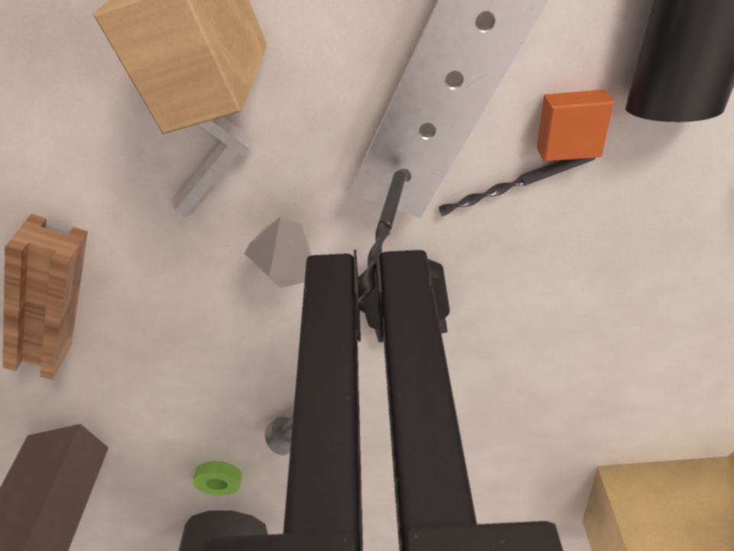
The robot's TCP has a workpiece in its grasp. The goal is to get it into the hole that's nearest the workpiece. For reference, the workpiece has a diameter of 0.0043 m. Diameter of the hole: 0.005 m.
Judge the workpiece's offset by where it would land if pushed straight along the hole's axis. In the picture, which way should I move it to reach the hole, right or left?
right

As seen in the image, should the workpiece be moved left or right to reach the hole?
Right

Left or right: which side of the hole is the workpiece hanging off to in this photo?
left

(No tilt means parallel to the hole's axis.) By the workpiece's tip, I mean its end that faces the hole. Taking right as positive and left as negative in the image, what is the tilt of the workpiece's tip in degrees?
13°

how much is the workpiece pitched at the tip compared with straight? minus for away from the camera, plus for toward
+3°

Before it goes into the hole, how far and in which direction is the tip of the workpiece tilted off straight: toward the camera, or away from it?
3° toward the camera

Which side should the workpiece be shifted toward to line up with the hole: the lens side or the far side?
the far side

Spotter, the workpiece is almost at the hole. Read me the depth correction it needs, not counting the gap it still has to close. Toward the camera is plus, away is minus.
-2.7 mm
